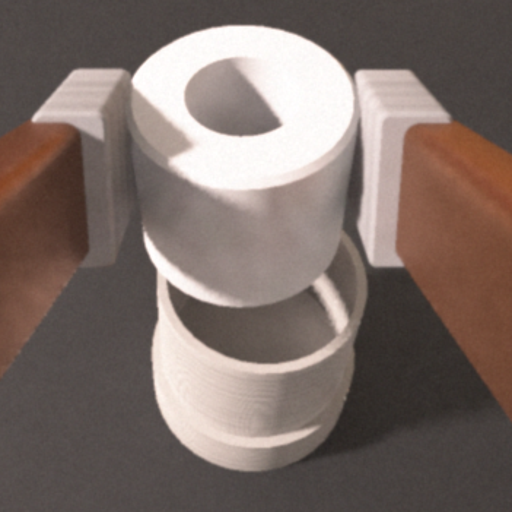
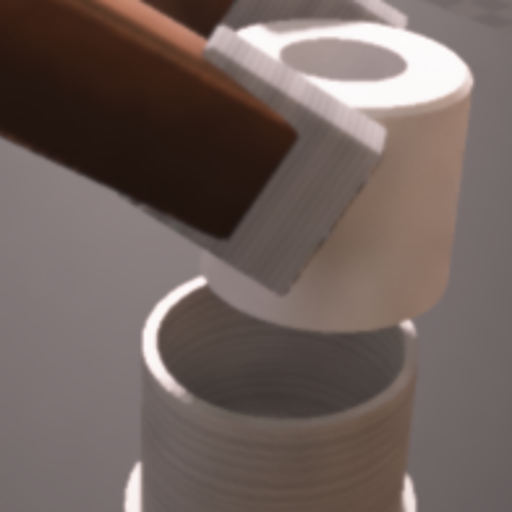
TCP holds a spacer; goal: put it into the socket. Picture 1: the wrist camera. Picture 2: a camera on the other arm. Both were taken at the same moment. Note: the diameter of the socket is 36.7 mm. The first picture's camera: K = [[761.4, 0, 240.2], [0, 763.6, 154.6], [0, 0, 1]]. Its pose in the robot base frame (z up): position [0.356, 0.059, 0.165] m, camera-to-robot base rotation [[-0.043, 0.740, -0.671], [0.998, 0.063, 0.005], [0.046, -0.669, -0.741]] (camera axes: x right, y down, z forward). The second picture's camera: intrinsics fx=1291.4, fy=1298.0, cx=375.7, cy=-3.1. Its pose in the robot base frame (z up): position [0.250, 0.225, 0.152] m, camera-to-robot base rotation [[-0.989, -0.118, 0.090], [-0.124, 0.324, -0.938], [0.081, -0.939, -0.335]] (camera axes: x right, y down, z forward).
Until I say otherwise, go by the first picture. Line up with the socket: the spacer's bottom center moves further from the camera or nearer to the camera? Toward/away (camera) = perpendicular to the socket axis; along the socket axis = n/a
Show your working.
The first picture: bottom at [242, 221], socket at [262, 275]
The second picture: bottom at [324, 264], socket at [282, 338]
Let g be the gap along the axis, d the offset away from the first picture's camera, and s the offset to the right in the first picture
s ≈ -4.8 mm
In the first picture it looks 9.3 mm out along the axis: 0.55 g + 0.83 d + 0.02 s = 9.3
In the second picture it looks 10.7 mm out along the axis: 0.82 g - 0.11 d - 0.56 s = 10.7
Solving: g = 10.4 mm, d = 4.5 mm
Answer: nearer
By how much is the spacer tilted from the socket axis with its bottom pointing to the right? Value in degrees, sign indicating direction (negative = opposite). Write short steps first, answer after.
Bottom at [242, 221]
30 mm back along its center line: [242, 103]
If it were straight, that would be at [251, 105]
The difference has a component of 9.2 px to the left
At about 6.39 px/mm, that's 9.2 / 6.39 = 1.4 mm
Its back end leans asin(1.4 / 30) = 3° that way, so its bottom points to the right
Answer: 3
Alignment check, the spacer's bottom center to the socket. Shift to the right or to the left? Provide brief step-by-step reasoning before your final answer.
Bottom at [242, 221], socket at [262, 275]
Gap along the axis ≈ 10.4 mm
Pushed straight in, it lands at [239, 253]
Its miss has a component of 24.7 px to the left
Scale that way ≈ 5.16 px/mm
Offset = 24.7 / 5.16 = 4.8 mm
Answer: right
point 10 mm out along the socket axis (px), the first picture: [266, 245]
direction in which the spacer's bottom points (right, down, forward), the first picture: [0.00, 0.68, 0.73]
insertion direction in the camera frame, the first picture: [-0.05, 0.67, 0.74]
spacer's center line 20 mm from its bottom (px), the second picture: [336, 137]
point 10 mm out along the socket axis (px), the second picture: [286, 278]
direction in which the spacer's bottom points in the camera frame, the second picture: [-0.10, 0.95, 0.29]
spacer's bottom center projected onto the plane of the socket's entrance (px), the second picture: [319, 325]
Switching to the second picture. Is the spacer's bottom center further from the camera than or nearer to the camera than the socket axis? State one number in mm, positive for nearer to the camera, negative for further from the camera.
-3.9
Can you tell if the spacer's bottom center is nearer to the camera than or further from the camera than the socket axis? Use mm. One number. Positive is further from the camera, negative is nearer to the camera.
3.9
